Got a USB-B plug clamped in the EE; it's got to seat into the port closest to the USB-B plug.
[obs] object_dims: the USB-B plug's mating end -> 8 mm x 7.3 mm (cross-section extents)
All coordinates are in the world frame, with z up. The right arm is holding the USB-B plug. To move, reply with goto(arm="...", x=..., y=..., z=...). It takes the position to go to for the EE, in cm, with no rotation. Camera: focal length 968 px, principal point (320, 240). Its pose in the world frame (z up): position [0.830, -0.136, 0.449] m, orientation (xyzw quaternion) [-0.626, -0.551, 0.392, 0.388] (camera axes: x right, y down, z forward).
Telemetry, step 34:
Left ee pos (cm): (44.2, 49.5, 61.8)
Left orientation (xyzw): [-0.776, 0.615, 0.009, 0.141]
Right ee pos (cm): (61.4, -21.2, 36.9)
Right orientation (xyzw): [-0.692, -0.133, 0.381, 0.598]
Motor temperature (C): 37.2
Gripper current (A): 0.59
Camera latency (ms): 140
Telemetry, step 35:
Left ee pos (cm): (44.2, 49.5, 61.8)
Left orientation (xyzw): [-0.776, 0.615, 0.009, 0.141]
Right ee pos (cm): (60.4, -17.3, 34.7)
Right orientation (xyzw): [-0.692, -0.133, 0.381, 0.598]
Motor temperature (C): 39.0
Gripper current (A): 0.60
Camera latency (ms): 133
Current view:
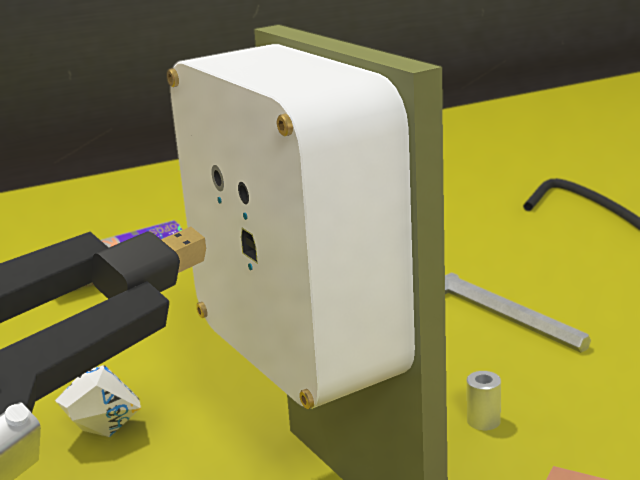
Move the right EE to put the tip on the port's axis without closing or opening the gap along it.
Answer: goto(arm="right", x=60.6, y=-17.2, z=34.3)

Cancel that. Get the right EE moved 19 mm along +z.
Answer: goto(arm="right", x=60.4, y=-17.3, z=36.6)

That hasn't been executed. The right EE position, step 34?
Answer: (61.4, -21.2, 36.9)
